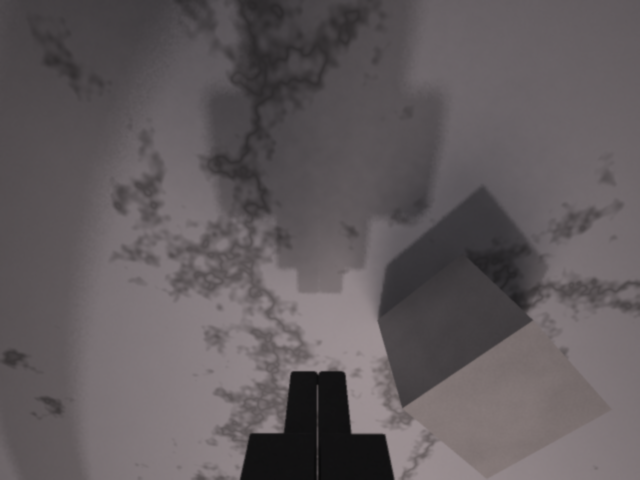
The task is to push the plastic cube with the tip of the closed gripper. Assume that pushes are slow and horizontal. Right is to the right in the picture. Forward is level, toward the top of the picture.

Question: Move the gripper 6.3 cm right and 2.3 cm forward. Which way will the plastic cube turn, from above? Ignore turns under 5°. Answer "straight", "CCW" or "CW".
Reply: CW

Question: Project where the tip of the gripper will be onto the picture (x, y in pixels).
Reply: (459, 345)

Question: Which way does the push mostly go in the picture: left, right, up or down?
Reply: right

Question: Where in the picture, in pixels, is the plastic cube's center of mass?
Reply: (473, 356)

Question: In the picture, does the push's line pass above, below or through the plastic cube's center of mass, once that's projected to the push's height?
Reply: Above it
